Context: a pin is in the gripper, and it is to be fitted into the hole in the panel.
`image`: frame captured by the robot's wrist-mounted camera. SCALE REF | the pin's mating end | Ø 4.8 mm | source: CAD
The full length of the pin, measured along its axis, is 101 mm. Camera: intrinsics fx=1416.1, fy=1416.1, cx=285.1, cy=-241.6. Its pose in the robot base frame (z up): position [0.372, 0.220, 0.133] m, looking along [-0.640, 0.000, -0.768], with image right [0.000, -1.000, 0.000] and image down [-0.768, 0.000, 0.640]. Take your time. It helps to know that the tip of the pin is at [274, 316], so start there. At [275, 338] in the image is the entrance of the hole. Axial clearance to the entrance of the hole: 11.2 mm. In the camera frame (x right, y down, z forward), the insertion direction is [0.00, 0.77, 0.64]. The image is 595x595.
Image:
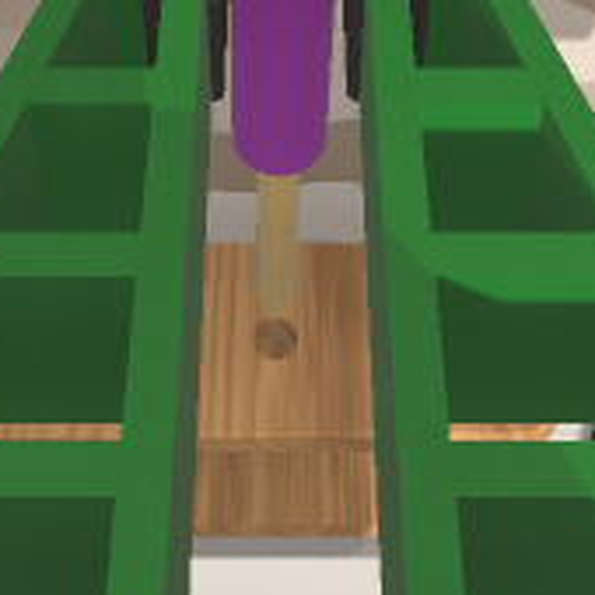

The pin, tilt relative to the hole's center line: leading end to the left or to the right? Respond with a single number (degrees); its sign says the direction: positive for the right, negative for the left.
-1
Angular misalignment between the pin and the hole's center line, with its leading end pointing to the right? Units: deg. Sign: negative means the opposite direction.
-1
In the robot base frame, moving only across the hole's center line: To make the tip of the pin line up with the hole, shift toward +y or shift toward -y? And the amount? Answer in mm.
0.1 mm +y
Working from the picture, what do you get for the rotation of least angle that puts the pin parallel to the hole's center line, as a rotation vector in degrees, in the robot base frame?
[0, 2, 1]
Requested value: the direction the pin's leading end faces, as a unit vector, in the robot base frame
[-1.00, 0.02, -0.03]
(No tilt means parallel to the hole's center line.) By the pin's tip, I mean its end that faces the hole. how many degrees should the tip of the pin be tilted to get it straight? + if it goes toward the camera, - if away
+2°
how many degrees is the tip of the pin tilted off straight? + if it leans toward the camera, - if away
-2°
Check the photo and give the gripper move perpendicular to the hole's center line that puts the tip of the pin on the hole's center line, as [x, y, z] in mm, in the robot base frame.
[0.0, 0.1, -3.1]
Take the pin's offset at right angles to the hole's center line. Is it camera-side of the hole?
Yes.
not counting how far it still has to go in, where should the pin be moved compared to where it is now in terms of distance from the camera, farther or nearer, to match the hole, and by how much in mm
farther, 3.1 mm
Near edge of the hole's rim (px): [275, 359]
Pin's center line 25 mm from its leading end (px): [277, 209]
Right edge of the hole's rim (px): [297, 338]
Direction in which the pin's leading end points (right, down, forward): [-0.02, 0.75, 0.66]
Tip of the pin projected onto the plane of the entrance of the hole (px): [275, 360]
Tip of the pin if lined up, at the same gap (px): [274, 294]
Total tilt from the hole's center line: 2°
